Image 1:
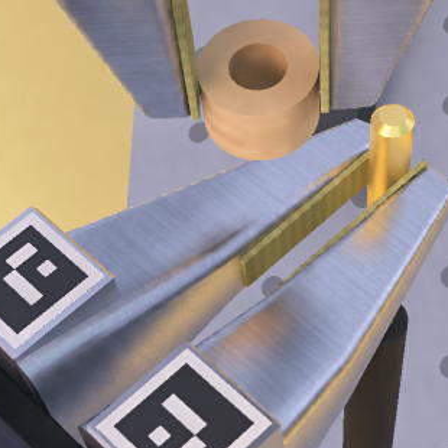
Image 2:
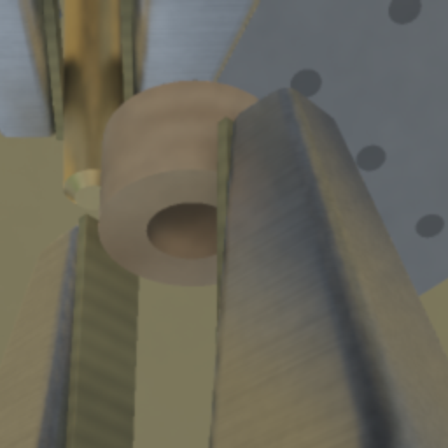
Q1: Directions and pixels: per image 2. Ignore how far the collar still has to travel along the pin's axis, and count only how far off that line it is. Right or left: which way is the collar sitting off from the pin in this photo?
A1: right
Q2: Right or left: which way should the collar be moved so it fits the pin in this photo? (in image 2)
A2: left
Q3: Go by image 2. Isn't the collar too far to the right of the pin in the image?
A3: Yes
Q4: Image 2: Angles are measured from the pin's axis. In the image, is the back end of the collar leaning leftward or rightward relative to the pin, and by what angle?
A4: Leftward, 3°
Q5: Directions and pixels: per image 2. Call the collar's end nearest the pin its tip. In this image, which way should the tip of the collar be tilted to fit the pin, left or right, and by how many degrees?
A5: Left, 3 degrees
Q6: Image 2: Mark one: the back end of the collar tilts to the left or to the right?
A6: left
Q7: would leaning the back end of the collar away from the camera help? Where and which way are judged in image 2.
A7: yes
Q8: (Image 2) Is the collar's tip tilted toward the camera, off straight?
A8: No.
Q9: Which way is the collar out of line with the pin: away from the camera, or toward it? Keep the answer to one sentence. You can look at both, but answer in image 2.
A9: It is out of line toward the camera.
